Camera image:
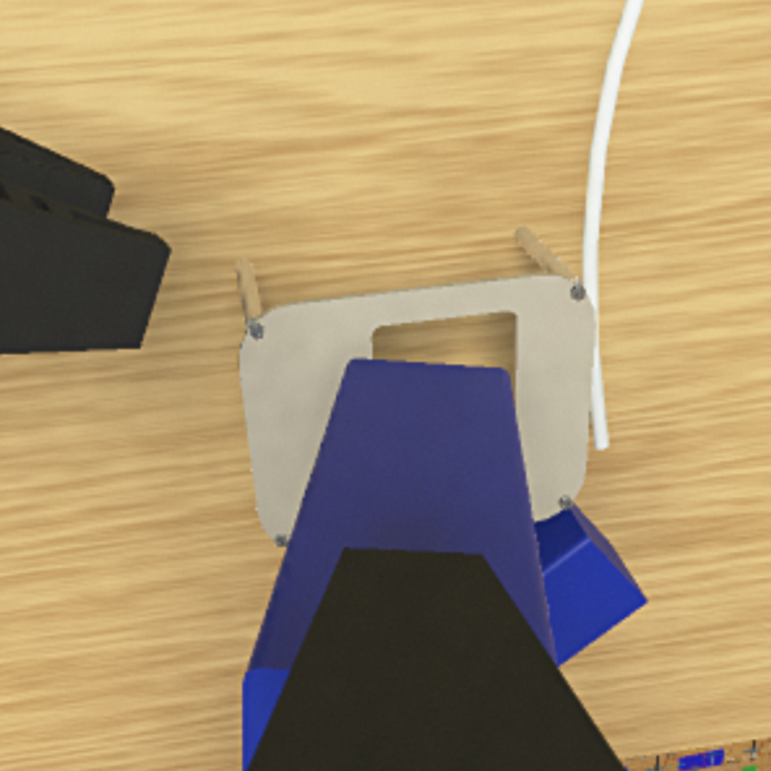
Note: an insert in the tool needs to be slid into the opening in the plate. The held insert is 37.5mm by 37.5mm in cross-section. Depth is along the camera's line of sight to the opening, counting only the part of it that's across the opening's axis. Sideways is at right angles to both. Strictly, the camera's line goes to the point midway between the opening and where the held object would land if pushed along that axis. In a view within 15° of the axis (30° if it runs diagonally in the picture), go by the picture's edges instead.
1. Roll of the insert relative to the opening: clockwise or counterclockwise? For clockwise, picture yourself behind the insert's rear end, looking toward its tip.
Clockwise
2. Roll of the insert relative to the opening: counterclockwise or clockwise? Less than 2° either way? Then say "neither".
Clockwise
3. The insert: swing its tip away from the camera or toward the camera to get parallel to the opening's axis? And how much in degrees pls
Toward, 12.6°
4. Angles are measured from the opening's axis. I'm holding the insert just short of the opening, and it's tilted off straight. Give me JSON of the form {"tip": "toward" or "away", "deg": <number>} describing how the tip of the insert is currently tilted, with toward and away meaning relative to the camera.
{"tip": "away", "deg": 12.6}
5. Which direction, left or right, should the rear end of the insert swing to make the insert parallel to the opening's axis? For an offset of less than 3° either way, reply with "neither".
Right
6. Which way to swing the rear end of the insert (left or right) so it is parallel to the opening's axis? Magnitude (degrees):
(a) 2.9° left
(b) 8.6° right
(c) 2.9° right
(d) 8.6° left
b
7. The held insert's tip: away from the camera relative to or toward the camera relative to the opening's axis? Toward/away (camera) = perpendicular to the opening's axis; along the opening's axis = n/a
Toward
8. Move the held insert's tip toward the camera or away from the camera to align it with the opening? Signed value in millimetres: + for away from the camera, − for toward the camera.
8.0
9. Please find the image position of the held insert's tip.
[421, 440]
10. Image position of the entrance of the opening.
[445, 387]
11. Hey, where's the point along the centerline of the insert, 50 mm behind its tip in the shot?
[414, 527]
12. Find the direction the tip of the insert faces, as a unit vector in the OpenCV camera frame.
[0.11, -0.43, 0.89]
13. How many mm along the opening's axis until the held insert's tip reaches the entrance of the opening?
34.1 mm
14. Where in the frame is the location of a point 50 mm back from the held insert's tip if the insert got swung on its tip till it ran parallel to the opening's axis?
[472, 556]
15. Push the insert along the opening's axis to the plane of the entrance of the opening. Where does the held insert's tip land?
[395, 381]
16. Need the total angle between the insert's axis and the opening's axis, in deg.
15.3°
